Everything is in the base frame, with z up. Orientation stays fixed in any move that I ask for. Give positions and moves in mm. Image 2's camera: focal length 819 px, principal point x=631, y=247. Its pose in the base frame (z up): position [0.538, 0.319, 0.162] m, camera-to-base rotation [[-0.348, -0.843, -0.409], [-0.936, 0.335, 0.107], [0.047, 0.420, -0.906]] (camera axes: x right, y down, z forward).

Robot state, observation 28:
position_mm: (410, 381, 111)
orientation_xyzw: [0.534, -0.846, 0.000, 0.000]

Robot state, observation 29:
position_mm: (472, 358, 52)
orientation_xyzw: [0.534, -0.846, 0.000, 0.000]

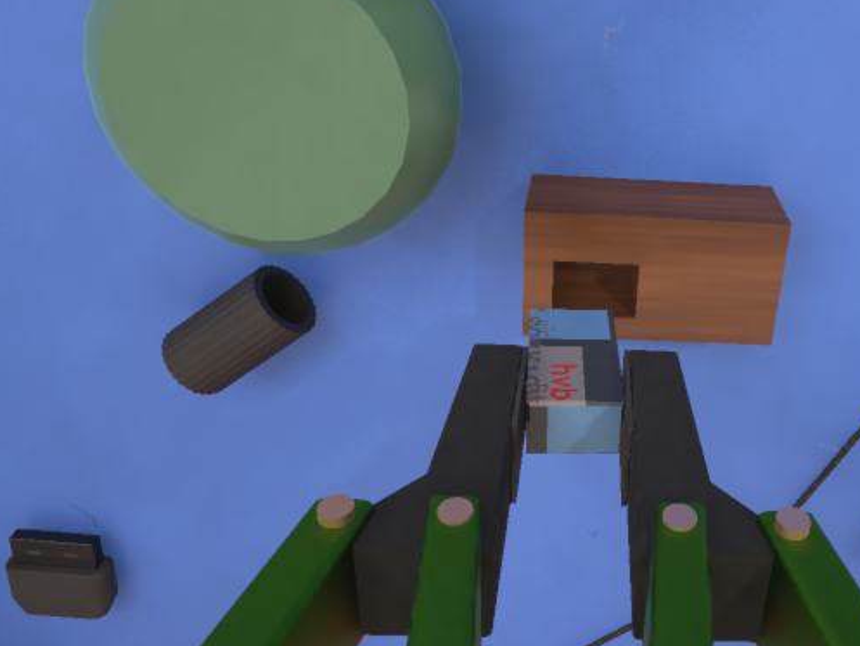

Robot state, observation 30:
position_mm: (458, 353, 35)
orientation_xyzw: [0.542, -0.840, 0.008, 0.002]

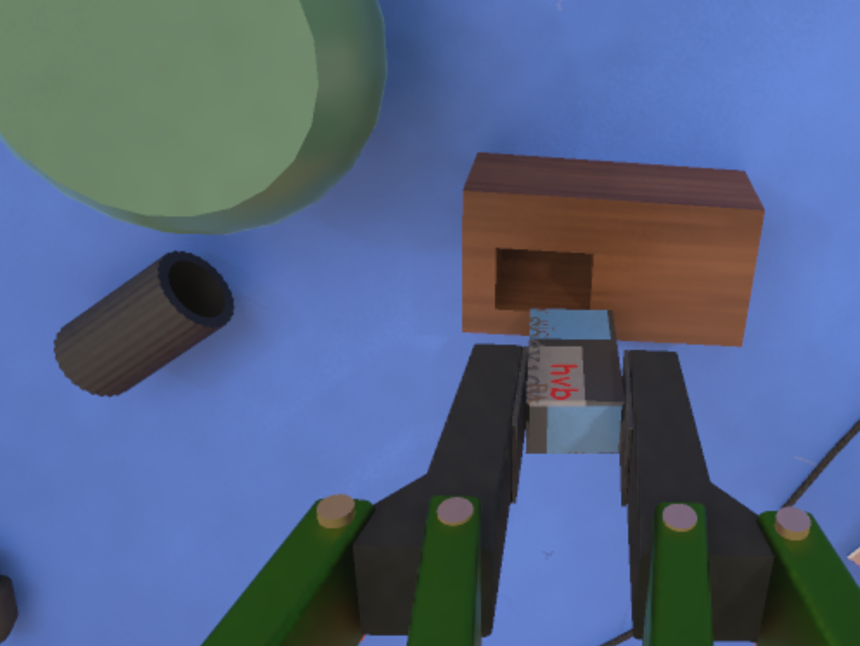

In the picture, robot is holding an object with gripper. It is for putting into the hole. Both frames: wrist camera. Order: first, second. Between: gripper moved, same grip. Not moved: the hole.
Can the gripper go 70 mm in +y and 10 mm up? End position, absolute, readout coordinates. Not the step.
(458, 423, 45)
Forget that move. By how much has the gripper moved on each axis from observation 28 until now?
(48, -28, -76)
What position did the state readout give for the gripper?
(458, 353, 35)
